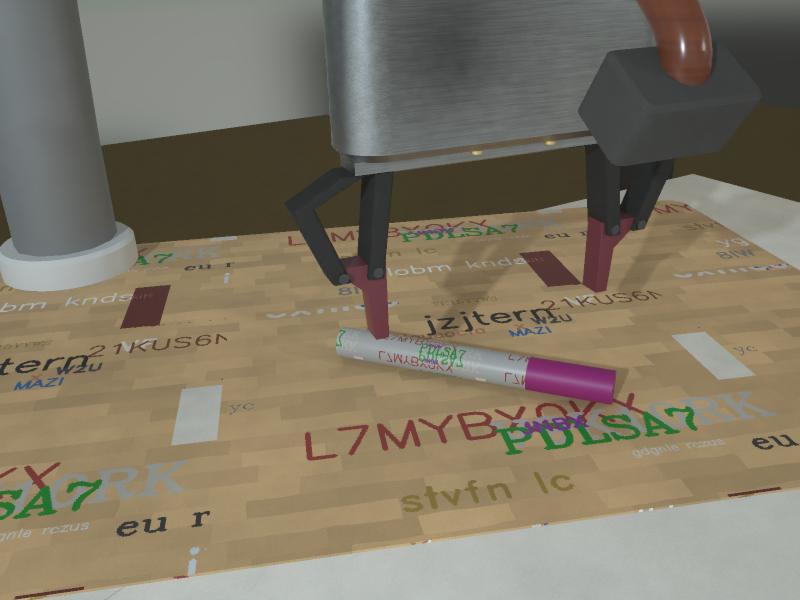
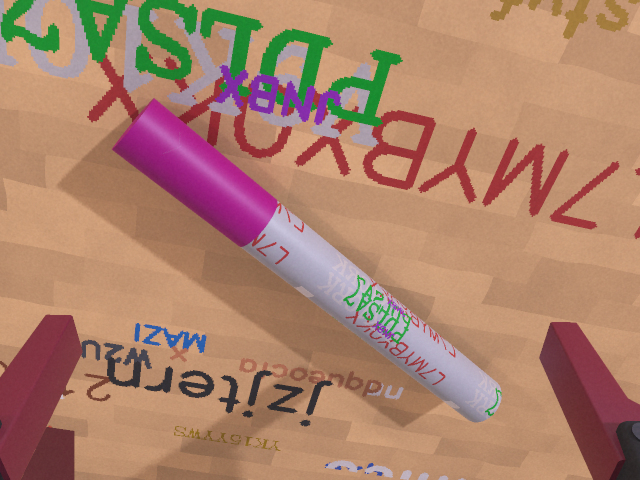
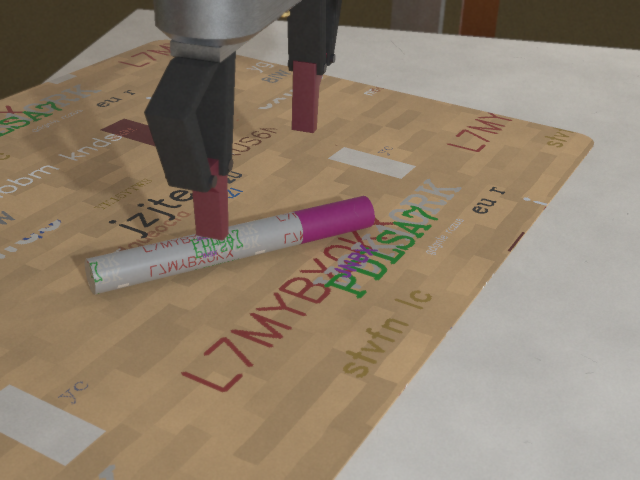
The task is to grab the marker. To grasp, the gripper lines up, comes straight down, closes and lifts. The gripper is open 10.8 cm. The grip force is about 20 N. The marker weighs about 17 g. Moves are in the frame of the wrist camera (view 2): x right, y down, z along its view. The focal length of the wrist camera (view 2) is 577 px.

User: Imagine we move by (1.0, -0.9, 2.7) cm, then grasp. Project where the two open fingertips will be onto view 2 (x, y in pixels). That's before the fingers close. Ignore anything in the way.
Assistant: (156, 287) and (543, 293)

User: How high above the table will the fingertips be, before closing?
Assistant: 1.4 cm

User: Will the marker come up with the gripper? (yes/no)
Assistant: no
